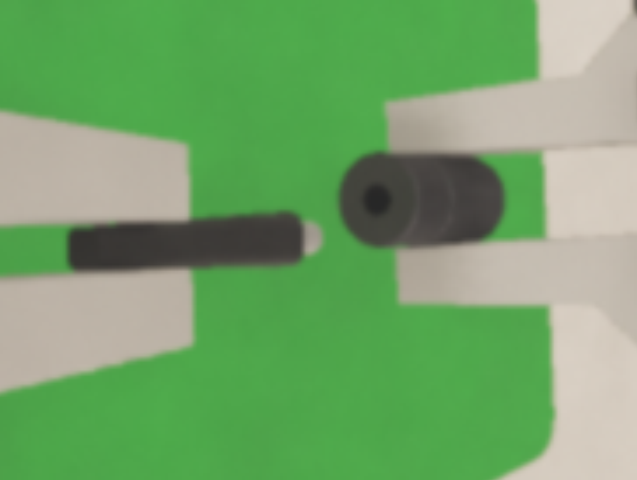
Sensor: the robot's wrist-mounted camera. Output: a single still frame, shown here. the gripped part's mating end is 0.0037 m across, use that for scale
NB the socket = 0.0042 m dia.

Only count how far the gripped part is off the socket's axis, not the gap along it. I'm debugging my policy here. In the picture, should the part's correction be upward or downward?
Upward
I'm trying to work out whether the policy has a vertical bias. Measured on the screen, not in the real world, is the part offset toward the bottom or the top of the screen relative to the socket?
Bottom
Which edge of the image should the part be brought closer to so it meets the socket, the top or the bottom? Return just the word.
top
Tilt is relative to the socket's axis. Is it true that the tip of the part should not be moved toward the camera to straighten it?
No
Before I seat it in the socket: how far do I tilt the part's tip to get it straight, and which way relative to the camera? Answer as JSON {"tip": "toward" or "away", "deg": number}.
{"tip": "toward", "deg": 10}
